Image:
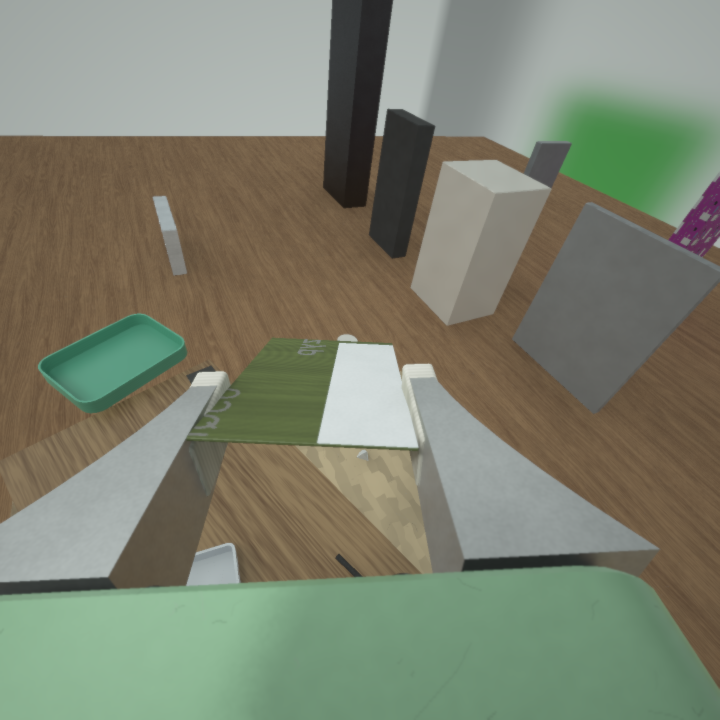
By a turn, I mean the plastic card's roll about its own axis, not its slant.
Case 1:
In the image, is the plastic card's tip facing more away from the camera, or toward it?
Away
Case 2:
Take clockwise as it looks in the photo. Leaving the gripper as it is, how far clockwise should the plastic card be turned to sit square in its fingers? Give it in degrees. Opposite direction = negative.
-4
